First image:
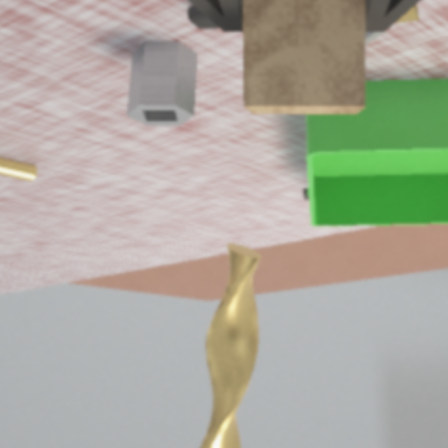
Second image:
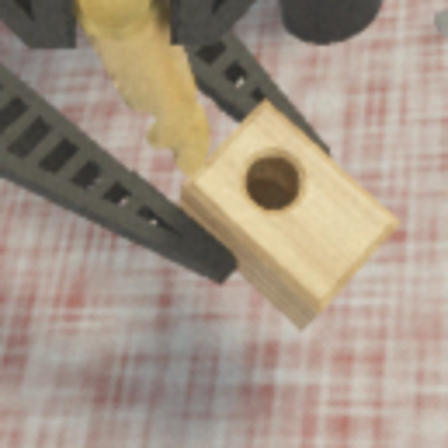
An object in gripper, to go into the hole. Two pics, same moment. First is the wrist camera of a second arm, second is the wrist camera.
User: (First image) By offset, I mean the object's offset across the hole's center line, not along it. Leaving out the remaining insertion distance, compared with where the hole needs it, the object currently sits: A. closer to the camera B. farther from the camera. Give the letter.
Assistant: A

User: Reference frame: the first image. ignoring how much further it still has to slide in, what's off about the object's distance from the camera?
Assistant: it's too close

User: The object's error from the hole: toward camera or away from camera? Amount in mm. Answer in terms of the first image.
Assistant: Toward camera, 11.8 mm.

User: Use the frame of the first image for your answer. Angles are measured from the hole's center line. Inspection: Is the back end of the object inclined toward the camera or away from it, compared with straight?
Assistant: The back end is inclined 3° toward the camera.

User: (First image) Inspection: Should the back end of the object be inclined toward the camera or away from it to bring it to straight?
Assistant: The back end should be inclined 3° away from the camera.

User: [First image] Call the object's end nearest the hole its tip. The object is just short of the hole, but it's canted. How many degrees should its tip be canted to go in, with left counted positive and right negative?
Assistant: +7°

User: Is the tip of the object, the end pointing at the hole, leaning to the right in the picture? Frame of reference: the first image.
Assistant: Yes

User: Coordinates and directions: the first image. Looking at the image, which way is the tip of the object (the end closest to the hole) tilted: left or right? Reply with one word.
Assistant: right

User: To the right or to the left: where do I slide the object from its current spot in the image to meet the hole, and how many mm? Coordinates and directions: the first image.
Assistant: To the right, 12.3 mm

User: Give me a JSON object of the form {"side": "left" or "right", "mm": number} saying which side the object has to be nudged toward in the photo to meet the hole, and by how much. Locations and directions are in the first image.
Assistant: {"side": "right", "mm": 12.3}
